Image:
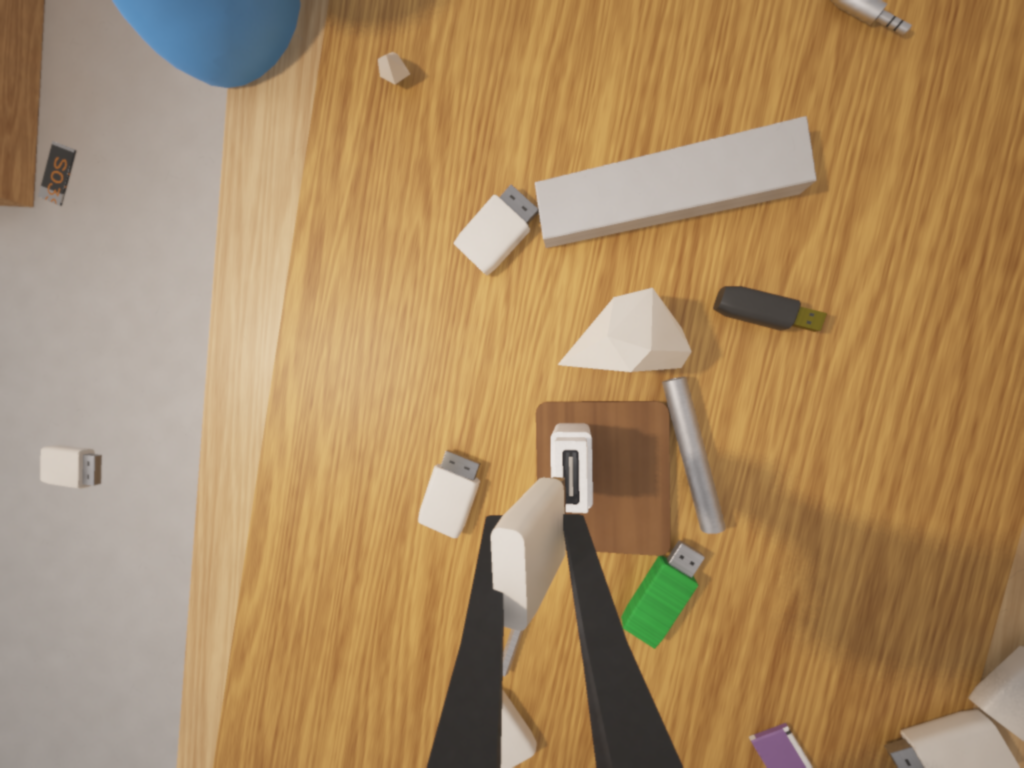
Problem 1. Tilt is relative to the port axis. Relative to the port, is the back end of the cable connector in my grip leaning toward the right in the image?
No
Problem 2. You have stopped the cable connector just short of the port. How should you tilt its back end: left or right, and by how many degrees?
Right, 12.4°
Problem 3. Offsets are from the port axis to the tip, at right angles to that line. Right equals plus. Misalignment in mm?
-2.7 mm
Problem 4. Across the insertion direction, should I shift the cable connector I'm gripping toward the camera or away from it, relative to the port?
I should shift it toward the camera.
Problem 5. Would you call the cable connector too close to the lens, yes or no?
No
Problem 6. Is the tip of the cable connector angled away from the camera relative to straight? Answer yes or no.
no
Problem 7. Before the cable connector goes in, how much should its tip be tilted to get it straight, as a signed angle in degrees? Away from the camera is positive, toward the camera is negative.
+5.9°
